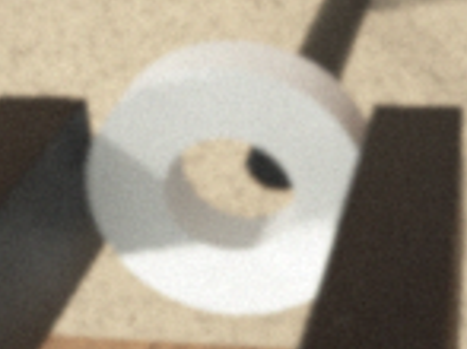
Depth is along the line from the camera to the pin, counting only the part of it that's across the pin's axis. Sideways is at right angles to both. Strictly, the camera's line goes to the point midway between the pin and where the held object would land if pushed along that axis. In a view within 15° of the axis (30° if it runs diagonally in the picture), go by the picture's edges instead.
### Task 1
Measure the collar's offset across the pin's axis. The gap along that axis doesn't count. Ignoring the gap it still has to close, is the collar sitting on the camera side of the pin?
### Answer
Yes
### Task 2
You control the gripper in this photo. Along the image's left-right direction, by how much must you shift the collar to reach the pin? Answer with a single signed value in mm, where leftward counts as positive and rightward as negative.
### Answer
-3.1 mm
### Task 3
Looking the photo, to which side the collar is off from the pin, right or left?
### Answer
Left
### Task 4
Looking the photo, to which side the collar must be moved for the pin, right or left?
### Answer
Right
